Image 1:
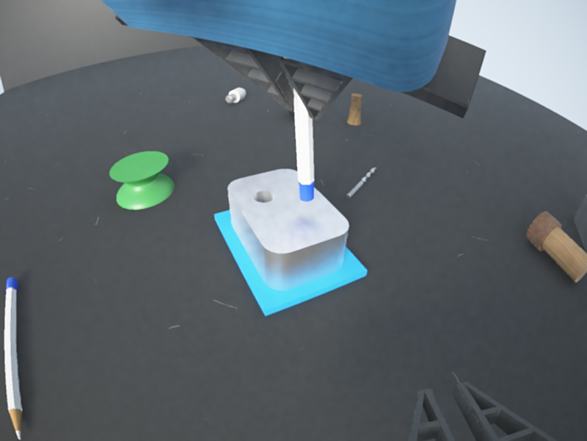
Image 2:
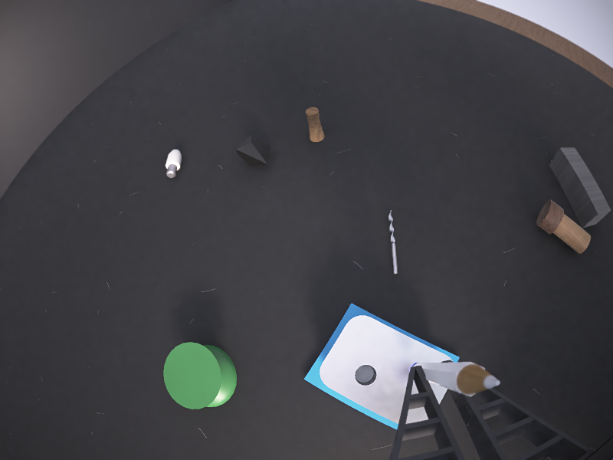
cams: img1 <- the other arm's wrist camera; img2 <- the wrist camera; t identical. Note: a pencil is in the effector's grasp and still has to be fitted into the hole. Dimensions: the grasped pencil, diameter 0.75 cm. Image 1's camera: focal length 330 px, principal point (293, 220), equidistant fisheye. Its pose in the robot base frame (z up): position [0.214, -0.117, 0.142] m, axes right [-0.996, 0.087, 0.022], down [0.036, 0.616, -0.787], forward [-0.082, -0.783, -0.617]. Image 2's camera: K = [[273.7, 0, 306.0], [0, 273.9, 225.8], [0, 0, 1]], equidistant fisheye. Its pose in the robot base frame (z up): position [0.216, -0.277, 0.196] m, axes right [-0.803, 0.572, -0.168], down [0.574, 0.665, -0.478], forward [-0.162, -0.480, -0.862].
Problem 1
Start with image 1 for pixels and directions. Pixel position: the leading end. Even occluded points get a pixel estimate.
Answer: (306, 199)

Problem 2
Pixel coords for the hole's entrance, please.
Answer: (263, 196)

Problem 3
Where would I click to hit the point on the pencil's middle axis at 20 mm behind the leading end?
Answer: (305, 163)

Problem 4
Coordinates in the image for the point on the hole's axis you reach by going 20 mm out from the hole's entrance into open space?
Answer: (262, 164)

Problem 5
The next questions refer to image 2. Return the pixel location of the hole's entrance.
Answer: (365, 375)

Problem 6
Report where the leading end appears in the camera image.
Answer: (415, 369)

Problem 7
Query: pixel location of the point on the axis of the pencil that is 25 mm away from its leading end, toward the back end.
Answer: (422, 370)

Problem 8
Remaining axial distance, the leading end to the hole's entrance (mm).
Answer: 7.4 mm

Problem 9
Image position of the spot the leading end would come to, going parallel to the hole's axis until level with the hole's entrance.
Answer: (412, 369)

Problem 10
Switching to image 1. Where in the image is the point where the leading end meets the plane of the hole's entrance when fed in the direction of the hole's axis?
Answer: (306, 210)

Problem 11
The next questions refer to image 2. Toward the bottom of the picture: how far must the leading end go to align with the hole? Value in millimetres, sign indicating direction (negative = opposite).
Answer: +0.7

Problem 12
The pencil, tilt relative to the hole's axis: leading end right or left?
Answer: Right

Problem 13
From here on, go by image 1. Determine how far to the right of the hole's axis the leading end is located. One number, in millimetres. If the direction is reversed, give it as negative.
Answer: +22.6

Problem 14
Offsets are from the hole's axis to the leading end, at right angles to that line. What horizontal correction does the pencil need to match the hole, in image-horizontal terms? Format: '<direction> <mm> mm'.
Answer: left 22.6 mm
